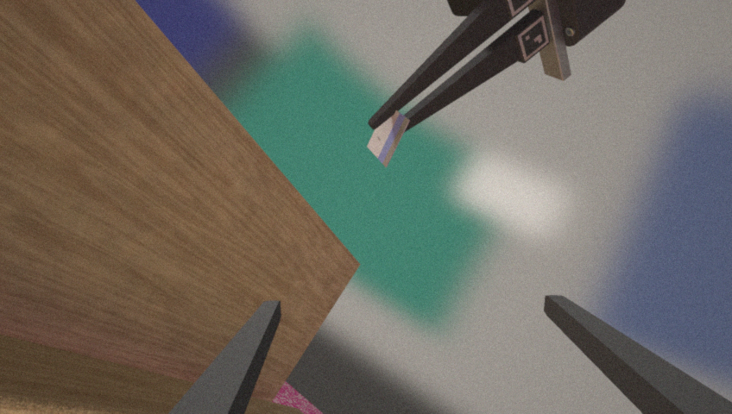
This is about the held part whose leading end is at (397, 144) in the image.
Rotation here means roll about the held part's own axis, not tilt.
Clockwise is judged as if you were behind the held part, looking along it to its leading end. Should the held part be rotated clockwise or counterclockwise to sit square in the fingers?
counterclockwise
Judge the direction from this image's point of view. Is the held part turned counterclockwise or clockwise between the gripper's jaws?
counterclockwise
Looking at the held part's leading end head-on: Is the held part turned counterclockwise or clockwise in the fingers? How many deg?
counterclockwise, 30 degrees
